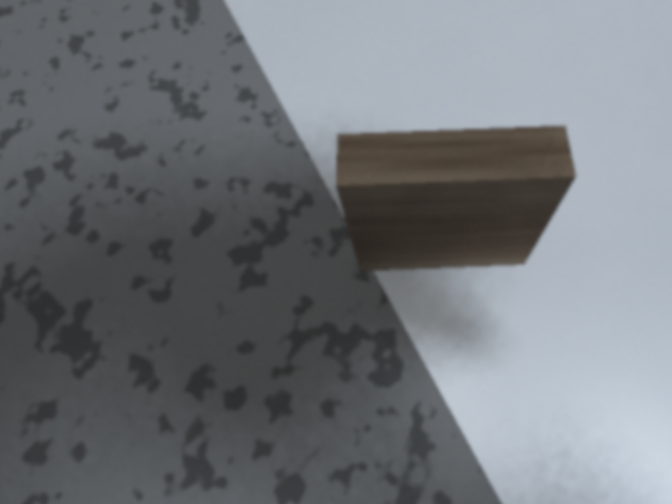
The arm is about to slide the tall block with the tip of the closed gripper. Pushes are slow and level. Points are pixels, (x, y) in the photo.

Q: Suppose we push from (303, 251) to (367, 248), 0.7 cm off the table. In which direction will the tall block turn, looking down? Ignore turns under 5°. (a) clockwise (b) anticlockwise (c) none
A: c
